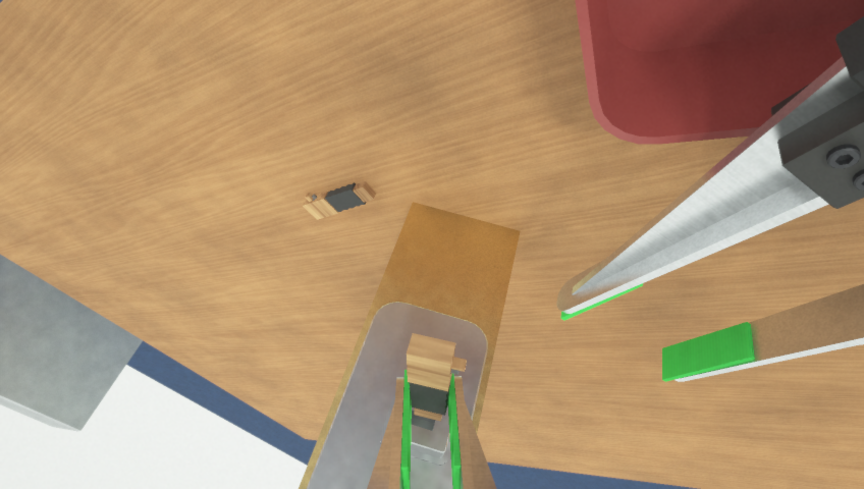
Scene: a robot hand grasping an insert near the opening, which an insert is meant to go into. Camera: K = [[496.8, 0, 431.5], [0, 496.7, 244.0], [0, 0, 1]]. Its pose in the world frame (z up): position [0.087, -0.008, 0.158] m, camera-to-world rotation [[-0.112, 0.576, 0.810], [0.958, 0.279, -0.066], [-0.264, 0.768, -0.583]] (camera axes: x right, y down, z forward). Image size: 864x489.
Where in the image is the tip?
(429, 412)

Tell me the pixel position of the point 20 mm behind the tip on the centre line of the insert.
(429, 386)

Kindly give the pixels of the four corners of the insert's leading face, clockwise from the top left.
(418, 403), (443, 409), (440, 421), (414, 414)

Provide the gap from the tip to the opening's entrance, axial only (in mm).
16

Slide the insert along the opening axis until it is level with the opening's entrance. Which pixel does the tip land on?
(425, 425)

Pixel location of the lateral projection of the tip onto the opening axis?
(425, 406)

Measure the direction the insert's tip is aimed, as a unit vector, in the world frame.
[0.99, 0.11, 0.04]

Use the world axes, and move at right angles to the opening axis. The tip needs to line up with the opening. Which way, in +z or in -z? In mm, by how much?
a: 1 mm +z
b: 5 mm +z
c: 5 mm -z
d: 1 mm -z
d

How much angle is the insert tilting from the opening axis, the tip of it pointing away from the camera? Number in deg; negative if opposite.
-2

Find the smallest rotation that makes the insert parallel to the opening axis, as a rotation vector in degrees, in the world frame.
[0, 2, -5]

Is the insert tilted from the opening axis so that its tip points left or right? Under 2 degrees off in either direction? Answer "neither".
Right

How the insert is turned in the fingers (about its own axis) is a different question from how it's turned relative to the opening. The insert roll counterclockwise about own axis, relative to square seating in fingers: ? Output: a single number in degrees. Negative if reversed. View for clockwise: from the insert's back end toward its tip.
-15

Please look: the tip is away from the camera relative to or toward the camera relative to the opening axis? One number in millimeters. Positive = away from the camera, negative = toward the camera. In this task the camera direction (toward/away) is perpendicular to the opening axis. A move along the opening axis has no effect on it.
-1
